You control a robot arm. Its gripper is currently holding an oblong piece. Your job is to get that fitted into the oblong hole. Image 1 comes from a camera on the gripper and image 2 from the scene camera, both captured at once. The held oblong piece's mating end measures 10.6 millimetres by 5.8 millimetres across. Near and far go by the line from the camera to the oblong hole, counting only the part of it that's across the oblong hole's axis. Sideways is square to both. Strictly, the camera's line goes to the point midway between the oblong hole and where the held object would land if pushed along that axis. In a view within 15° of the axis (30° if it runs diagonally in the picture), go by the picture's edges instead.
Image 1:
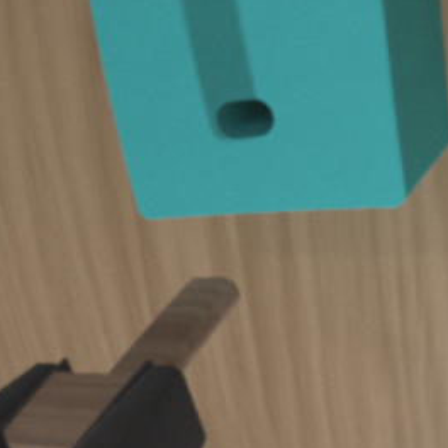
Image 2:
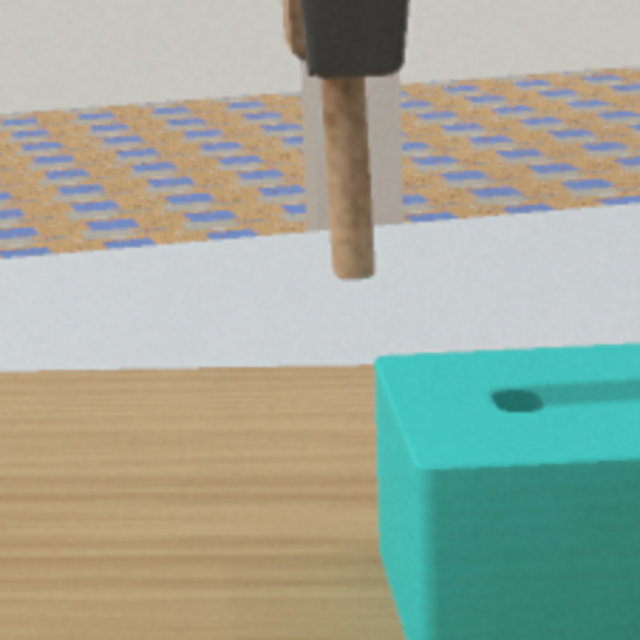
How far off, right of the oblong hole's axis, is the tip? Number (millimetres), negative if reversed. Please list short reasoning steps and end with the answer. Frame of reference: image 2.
Tip at (353, 272), oblong hole at (517, 401)
Gap along the axis ≈ 20.0 mm
Pushed straight in, it lands at (357, 406)
Its miss has a component of 160.3 px left
Scale that way ≈ 6.92 px/mm
Offset = 160.3 / 6.92 = 23.2 mm
Answer: -23.2
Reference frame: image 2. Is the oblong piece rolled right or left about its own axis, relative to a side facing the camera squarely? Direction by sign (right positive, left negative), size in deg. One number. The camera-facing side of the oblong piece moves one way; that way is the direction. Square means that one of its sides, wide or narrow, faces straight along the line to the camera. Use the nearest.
+5
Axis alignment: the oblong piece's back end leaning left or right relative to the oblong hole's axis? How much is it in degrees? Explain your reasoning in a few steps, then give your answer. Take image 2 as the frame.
Tip at (353, 272)
20 mm back along its center line: (345, 134)
If it were straight, that would be at (349, 134)
The difference has a component of 4.0 px left
At about 7.07 px/mm, that's 4.0 / 7.07 = 0.6 mm
Its back end leans asin(0.6 / 20) = 2° that way, so its tip points right
Answer: 2 degrees left
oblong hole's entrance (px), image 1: (244, 119)
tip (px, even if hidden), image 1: (214, 291)
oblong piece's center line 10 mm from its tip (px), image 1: (186, 324)
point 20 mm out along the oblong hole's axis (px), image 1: (186, 160)
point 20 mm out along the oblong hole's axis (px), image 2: (516, 266)
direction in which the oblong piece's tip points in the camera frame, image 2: [0.07, 0.97, 0.22]
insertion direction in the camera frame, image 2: [0.04, 0.98, 0.22]
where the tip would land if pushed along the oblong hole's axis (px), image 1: (264, 238)
